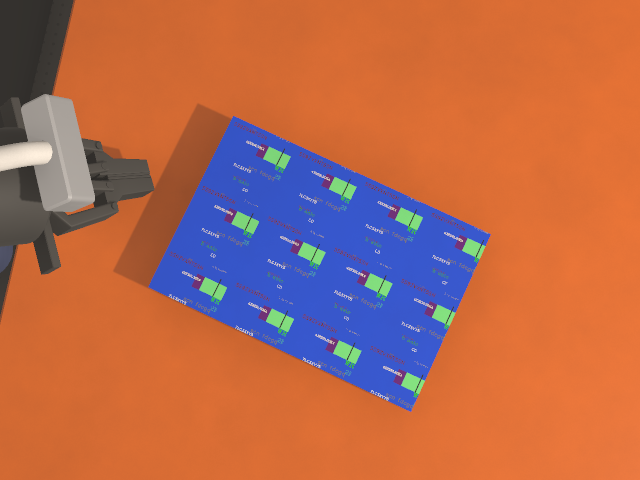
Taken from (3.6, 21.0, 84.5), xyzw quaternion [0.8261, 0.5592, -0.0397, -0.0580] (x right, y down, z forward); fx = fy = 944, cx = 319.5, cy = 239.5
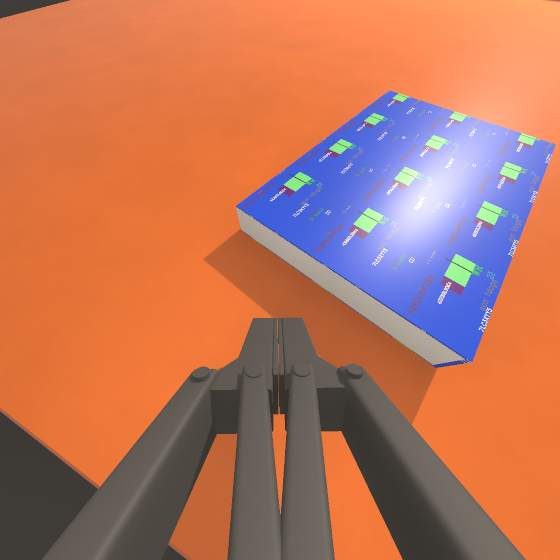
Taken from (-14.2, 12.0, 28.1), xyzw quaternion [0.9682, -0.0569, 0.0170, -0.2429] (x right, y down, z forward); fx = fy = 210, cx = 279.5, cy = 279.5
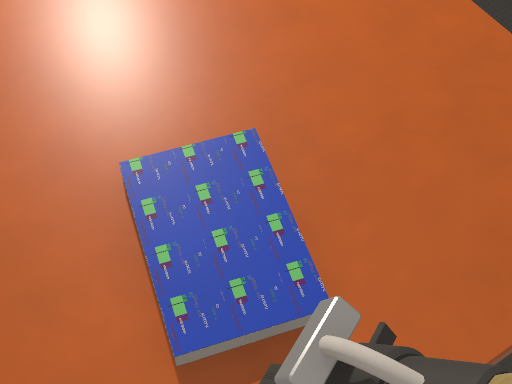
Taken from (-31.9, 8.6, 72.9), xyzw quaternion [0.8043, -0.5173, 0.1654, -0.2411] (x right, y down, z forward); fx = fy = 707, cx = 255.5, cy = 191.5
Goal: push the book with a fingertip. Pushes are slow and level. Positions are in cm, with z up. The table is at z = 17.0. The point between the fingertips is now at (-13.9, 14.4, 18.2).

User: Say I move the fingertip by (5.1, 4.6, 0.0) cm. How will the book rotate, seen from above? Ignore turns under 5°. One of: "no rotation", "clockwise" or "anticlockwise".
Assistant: no rotation

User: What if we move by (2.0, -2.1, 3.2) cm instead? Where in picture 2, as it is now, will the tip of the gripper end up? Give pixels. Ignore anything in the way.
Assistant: (352, 368)

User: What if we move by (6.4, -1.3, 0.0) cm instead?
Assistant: (419, 345)

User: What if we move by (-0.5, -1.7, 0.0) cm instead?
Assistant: (271, 373)
